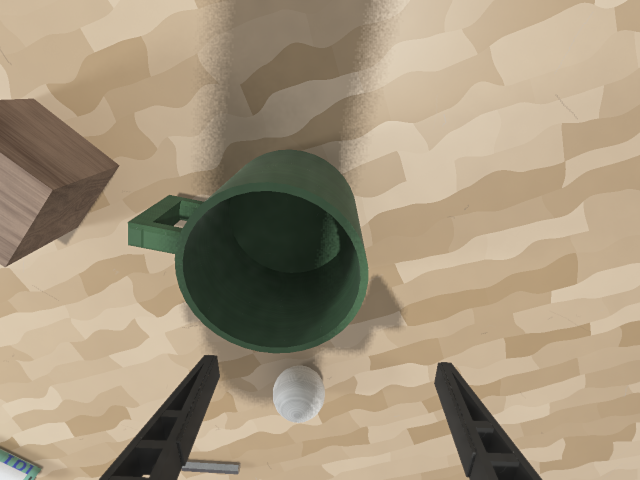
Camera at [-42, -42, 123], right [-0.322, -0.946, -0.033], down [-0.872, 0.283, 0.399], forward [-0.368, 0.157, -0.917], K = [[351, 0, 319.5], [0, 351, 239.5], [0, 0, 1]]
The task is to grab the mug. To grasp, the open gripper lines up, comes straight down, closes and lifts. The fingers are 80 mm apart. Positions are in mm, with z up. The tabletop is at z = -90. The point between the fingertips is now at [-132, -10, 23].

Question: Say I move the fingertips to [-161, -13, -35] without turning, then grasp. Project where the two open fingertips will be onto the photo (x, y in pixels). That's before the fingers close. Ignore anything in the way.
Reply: [277, 325] and [422, 329]

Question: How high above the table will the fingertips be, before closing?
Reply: 55 mm

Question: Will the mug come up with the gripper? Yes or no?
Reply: No
